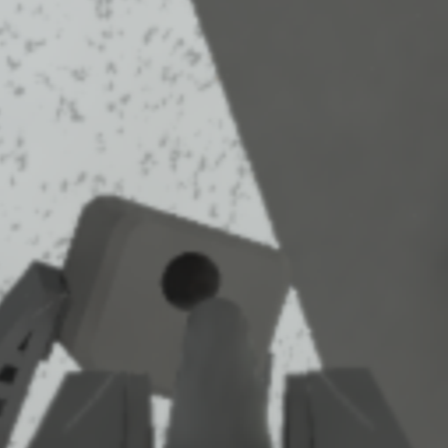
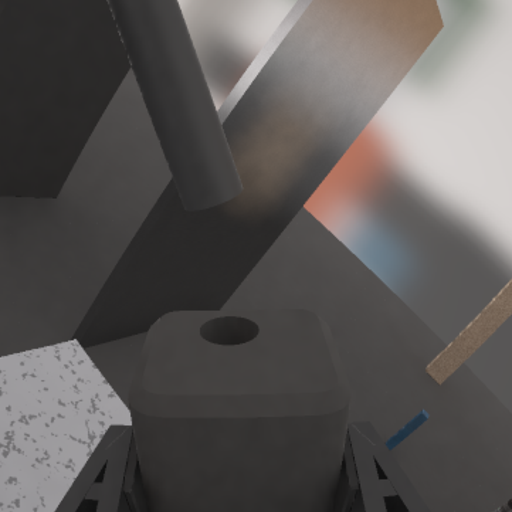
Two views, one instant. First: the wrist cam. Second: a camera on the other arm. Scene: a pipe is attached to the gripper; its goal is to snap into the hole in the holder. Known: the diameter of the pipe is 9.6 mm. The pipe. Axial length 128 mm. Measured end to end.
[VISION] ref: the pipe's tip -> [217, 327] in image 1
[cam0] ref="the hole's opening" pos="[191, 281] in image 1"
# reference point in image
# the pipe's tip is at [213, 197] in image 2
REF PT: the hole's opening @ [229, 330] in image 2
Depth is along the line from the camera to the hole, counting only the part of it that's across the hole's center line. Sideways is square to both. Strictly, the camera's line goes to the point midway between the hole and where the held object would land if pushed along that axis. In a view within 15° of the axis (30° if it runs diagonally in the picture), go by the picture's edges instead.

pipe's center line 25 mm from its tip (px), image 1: [217, 351]
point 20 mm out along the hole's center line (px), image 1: [225, 299]
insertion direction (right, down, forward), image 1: [-0.27, 0.12, 0.95]
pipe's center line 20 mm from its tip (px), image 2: [169, 75]
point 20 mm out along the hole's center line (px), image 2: [226, 224]
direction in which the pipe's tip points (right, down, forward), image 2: [0.32, 0.87, 0.38]
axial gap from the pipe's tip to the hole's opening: 26 mm
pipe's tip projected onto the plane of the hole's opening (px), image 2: [218, 341]
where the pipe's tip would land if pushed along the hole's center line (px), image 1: [173, 301]
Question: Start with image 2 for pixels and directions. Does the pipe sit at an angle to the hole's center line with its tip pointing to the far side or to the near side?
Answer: far side
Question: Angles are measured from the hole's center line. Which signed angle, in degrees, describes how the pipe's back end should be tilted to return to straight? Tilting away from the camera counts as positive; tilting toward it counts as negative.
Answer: +1.8°
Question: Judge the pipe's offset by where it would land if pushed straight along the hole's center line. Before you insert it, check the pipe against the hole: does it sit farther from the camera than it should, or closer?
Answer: Closer
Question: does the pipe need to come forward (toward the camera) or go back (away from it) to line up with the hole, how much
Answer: back, 4 mm
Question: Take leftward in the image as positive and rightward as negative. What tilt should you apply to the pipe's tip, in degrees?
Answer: 17.4°
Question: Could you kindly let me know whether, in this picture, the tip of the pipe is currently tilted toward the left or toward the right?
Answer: The tip is tilted toward the right.
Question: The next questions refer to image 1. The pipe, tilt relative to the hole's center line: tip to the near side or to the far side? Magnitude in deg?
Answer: 16.5° to the far side
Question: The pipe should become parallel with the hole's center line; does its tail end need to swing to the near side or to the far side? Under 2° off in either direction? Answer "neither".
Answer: far side
